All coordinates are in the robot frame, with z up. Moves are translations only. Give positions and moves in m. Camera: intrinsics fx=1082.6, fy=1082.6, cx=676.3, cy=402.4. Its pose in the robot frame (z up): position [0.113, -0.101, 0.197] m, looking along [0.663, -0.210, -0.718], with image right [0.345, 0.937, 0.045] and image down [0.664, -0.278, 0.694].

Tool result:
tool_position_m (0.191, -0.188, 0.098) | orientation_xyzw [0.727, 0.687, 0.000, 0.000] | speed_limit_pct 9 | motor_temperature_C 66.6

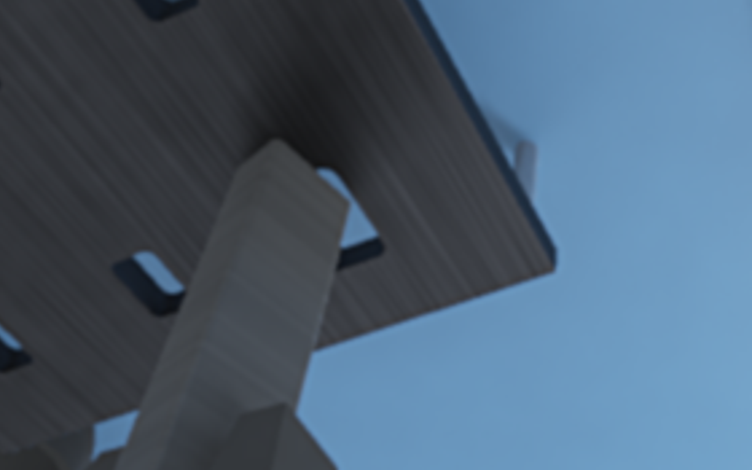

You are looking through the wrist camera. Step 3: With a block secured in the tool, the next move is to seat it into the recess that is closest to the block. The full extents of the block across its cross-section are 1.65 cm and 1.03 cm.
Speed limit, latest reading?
9%
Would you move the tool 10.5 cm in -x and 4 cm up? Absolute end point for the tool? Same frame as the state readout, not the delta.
(0.086, -0.188, 0.138)
